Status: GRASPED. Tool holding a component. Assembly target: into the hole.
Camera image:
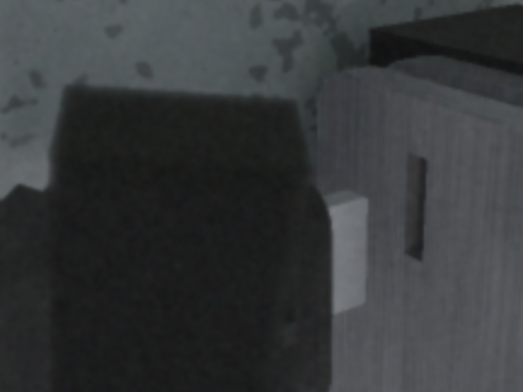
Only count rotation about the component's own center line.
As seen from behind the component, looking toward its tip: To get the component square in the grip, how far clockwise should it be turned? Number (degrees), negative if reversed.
15
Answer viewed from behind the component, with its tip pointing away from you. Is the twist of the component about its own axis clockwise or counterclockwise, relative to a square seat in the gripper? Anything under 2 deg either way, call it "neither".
counterclockwise
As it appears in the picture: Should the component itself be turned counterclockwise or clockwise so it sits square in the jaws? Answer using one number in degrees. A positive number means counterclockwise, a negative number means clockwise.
-15
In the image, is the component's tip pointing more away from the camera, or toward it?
away
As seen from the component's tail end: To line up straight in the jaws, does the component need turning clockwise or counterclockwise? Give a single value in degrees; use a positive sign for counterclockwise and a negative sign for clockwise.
-15
